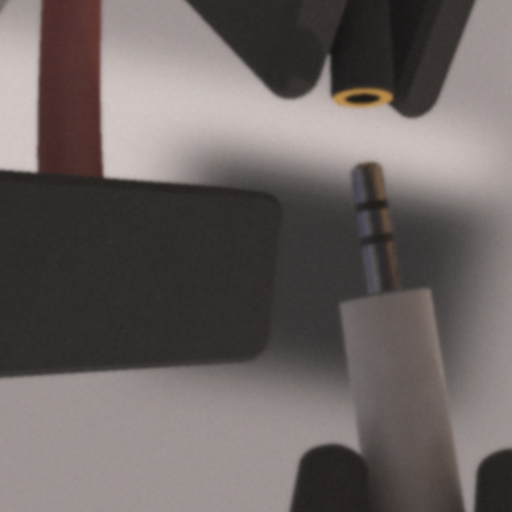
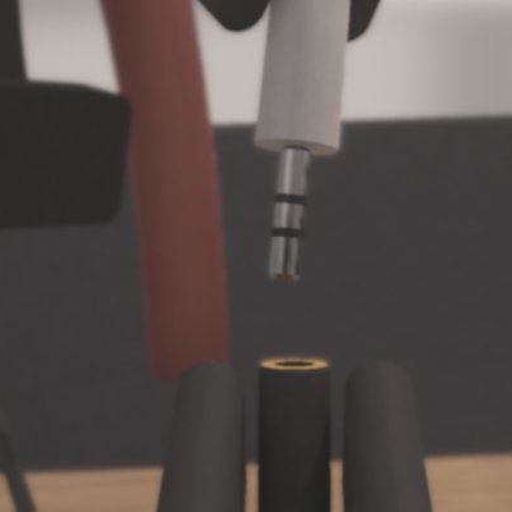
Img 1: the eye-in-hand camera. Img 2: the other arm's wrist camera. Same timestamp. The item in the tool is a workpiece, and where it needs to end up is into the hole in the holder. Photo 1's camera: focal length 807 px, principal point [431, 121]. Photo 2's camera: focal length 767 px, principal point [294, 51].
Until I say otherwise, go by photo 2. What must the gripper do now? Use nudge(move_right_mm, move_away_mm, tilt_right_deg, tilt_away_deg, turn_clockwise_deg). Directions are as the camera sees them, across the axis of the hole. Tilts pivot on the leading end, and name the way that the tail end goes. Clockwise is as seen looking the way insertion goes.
nudge(1.1, -1.7, -5, -2, 0)
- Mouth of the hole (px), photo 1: [362, 98]
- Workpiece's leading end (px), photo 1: [365, 164]
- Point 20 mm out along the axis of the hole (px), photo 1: [370, 279]
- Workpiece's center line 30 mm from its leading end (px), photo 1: [409, 461]
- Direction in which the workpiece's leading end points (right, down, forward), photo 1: [-0.16, -0.95, 0.25]
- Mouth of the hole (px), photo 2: [294, 364]
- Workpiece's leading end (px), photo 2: [283, 279]
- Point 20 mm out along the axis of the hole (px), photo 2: [294, 163]
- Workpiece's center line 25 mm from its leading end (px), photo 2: [305, 52]
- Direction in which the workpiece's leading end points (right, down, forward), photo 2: [-0.09, 0.95, -0.29]
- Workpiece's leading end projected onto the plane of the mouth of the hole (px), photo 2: [283, 362]
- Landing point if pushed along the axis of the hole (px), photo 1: [362, 92]
